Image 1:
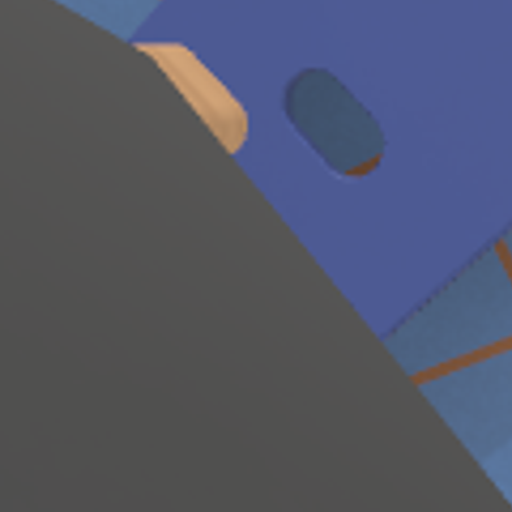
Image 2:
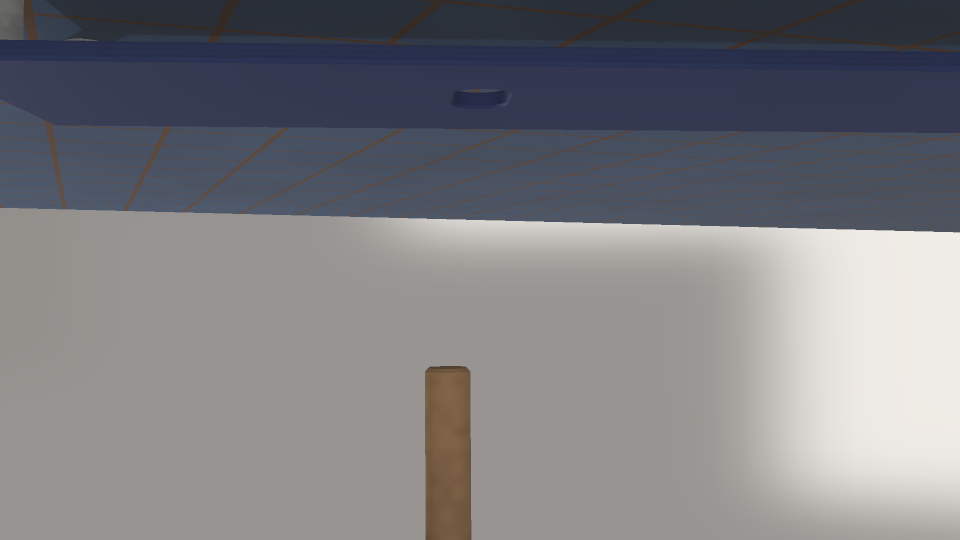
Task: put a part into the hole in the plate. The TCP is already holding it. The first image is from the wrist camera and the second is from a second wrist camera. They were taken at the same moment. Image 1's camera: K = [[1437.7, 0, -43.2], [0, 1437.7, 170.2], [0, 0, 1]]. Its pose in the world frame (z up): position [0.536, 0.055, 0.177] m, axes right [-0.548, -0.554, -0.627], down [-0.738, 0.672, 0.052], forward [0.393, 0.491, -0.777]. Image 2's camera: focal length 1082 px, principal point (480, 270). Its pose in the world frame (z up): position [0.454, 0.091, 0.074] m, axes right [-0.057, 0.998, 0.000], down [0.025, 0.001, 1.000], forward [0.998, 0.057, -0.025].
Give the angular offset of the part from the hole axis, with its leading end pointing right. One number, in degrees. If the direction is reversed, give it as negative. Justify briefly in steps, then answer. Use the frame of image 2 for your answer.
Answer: Leading end at (447, 367)
10 mm back along its center line: (448, 459)
If it were straight, that would be at (447, 459)
The difference has a component of 0.5 px right
At about 9.18 px/mm, that's 0.5 / 9.18 = 0.1 mm
Its tail end leans asin(0.1 / 10) = 1° that way, so its leading end points left
=> -1
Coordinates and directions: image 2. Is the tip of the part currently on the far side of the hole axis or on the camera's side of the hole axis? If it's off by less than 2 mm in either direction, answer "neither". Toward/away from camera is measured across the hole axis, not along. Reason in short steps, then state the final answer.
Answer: Image 2: leading end at (447, 367), hole at (480, 99)
Image 1: leading end at (196, 100), hole at (331, 123)
Let g be the gap along the axis, d the offset away from image 2's camera, and s the offset to the right in image 2
s ≈ -3.6 mm
In image 2 it looks 29.0 mm out along the axis: 0.98 g + 0.18 d = 29.0
In image 1 it looks -2.4 mm across the axis (down is positive): -0.74 d + 0.68 s = -2.4
Solving: g = 29.6 mm, d = -0.1 mm
=> neither
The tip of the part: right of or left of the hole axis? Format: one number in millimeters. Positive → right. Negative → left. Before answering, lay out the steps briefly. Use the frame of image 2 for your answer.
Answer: Leading end at (447, 367), hole at (480, 99)
Gap along the axis ≈ 29.5 mm
Pushed straight in, it lands at (447, 99)
Its miss has a component of 32.8 px left
Scale that way ≈ 9.09 px/mm
Offset = 32.8 / 9.09 = 3.6 mm
=> -3.6
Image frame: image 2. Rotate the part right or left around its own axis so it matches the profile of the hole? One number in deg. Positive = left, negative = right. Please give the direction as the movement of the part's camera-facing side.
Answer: -2
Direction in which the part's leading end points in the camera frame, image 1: [0.61, -0.08, 0.79]
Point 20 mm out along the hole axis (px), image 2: (480, 280)
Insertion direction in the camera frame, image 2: [0.00, -1.00, 0.02]
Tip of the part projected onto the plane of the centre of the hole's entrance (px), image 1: (357, 95)
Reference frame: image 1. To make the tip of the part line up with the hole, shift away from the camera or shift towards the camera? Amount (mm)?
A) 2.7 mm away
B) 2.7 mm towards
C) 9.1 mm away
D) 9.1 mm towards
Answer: A
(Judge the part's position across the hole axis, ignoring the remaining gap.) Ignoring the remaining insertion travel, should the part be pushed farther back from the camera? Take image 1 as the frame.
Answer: Yes.
